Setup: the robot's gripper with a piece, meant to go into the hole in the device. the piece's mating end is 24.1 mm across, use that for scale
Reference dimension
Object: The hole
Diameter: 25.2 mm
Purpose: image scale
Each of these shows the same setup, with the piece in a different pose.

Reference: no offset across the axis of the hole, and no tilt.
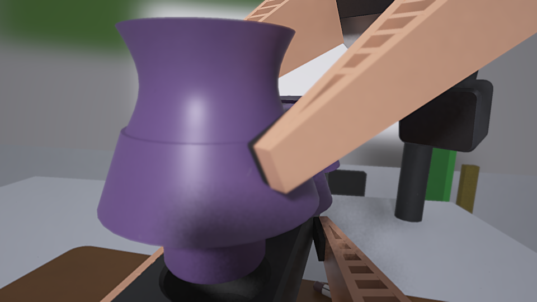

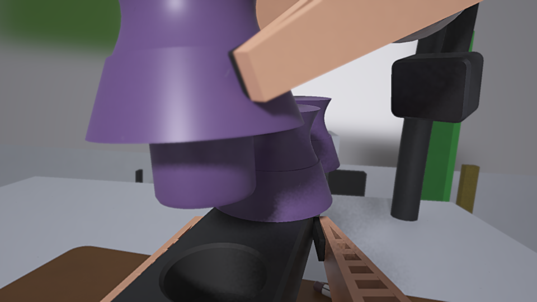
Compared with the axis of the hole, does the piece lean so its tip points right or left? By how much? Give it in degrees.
3.0° right
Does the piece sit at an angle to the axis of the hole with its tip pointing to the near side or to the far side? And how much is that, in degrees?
4.6° to the near side
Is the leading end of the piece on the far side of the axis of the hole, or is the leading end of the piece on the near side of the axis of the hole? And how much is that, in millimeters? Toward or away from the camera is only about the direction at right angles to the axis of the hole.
4 mm to the far side
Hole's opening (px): (216, 270)

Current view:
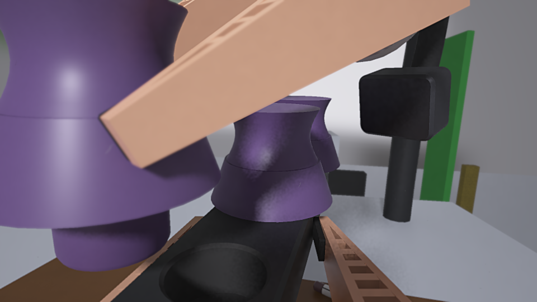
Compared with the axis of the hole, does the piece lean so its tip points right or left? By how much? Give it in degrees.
0.8° left
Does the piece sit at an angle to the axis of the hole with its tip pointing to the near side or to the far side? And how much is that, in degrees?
0.3° to the far side
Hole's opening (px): (216, 270)

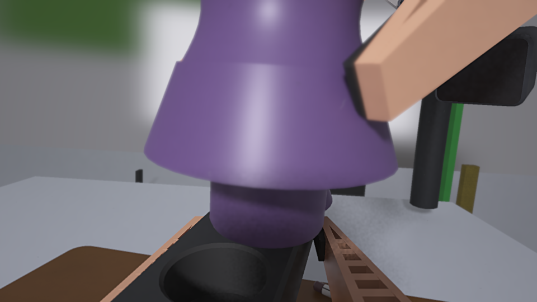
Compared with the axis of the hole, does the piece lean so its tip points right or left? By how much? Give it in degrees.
2.9° left
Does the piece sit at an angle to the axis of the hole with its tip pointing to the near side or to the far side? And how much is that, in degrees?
0.2° to the near side
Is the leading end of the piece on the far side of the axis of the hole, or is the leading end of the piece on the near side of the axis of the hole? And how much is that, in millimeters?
8 mm to the near side
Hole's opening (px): (216, 270)
